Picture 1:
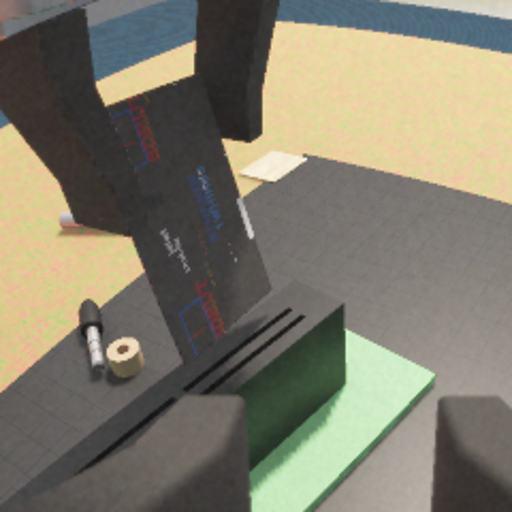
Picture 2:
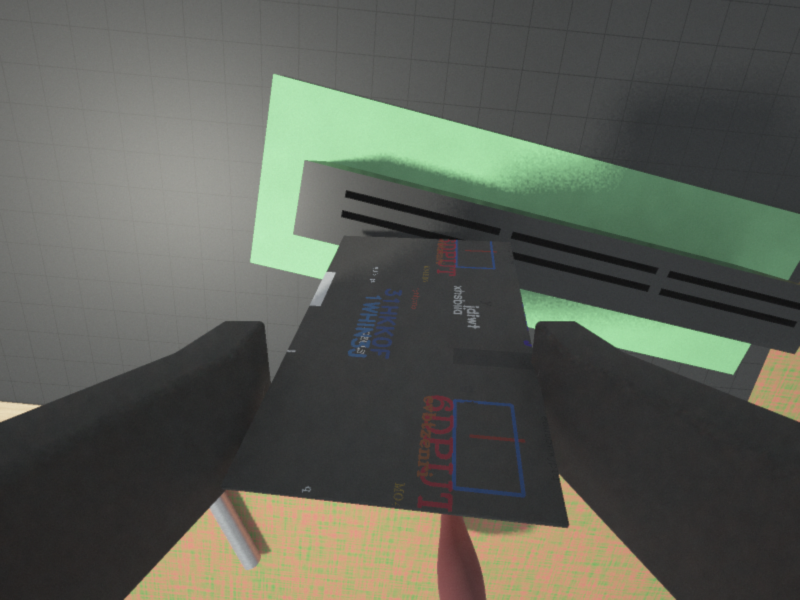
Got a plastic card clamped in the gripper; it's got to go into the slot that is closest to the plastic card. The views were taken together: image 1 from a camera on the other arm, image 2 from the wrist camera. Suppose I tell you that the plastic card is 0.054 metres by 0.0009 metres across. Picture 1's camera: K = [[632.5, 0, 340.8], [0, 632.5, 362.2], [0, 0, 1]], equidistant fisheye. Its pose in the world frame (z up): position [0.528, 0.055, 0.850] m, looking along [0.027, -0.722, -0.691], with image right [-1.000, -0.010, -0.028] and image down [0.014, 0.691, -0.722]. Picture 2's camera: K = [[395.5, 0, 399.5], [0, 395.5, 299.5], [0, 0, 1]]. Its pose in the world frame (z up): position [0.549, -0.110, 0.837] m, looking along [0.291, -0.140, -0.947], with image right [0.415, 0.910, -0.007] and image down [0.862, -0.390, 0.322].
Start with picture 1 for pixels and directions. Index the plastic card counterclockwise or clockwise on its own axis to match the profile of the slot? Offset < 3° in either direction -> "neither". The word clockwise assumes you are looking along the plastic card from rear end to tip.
Clockwise
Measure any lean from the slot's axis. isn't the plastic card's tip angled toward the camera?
yes
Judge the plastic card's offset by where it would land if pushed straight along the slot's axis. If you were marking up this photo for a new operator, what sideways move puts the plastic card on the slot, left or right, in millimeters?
Right, 1.4 mm
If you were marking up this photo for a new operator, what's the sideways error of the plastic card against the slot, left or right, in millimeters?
Left, 1.4 mm
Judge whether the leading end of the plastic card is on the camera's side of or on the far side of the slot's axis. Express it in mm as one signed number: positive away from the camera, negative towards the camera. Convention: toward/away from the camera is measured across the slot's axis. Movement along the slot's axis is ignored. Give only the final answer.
-1.0
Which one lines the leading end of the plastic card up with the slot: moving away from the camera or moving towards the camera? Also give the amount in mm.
Away, 1.0 mm
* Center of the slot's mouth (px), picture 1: (240, 347)
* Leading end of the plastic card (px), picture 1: (231, 325)
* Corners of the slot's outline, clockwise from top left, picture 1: (181, 389), (288, 307), (293, 310), (186, 392)
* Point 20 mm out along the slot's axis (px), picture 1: (232, 304)
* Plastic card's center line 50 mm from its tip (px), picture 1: (182, 193)
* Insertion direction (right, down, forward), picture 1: [0.03, 0.72, 0.69]
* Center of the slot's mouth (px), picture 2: (418, 232)
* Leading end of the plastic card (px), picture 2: (425, 239)
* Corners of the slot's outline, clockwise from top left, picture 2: (342, 209), (495, 247), (492, 254), (340, 217)
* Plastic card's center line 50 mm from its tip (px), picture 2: (409, 345)
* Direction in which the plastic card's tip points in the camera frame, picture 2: [0.12, -0.60, 0.79]
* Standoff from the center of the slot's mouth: 11.8 mm
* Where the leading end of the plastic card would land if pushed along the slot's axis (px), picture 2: (423, 233)
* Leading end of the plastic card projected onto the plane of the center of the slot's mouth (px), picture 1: (236, 349)
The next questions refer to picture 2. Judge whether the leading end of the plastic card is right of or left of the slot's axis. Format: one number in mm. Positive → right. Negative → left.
1.7
